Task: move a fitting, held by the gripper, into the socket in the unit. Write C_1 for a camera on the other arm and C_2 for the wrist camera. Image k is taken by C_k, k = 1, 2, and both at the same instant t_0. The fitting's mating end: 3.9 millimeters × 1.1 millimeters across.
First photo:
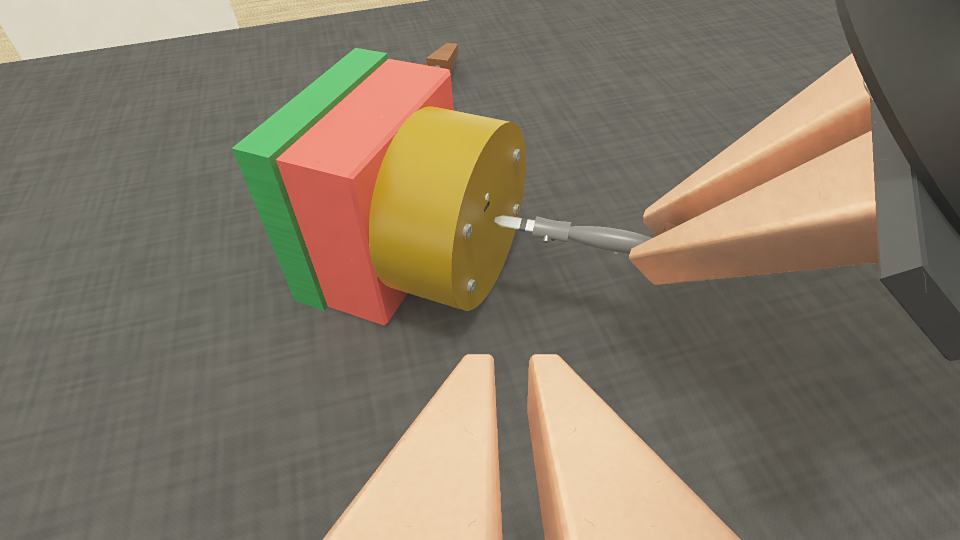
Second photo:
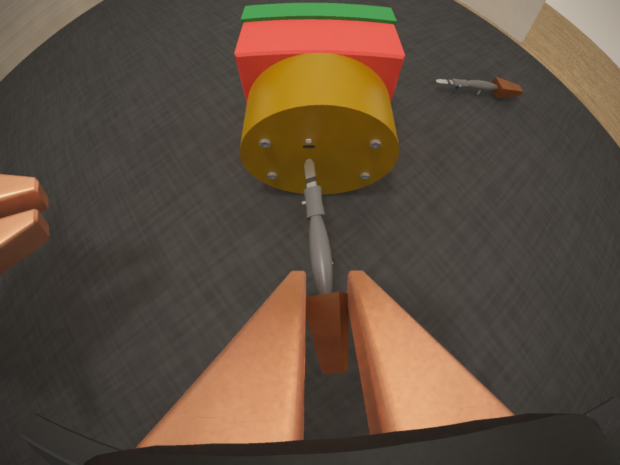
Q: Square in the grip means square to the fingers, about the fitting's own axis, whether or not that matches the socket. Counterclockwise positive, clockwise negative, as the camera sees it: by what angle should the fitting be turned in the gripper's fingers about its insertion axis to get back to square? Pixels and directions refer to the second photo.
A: -25.0°
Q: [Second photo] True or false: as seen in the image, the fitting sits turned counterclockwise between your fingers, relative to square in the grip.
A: True
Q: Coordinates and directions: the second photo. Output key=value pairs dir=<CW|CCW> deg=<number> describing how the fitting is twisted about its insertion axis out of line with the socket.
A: dir=CCW deg=25.0
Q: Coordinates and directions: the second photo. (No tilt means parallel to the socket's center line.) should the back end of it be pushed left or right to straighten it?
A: left
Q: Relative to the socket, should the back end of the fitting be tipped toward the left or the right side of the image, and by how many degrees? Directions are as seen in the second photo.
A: Toward the left side, 6.4 degrees
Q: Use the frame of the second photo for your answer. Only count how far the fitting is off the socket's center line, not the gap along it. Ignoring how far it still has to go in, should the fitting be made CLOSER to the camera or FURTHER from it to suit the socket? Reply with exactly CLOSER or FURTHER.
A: CLOSER
